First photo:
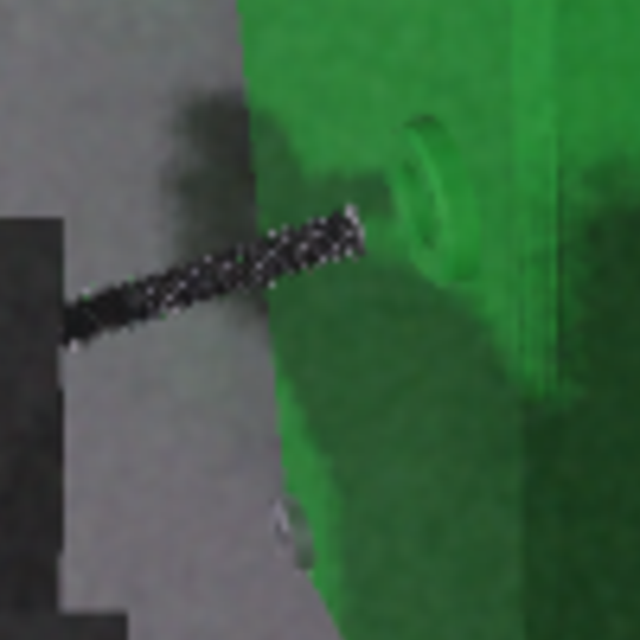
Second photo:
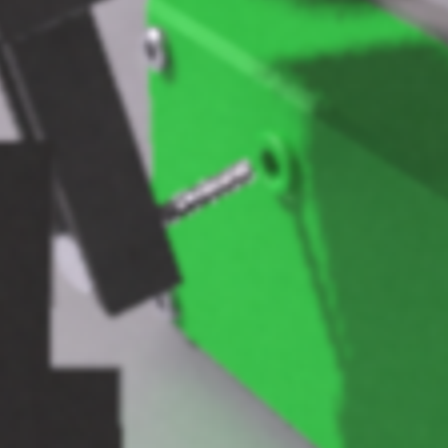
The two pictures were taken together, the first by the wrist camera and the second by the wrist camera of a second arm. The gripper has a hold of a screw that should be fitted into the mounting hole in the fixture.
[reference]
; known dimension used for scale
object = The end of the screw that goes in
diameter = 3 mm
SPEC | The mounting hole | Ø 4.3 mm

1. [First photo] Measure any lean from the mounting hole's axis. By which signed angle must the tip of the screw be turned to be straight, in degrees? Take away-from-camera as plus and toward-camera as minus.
+11°

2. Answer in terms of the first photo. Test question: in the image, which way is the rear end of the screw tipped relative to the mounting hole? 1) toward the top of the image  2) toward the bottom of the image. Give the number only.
2
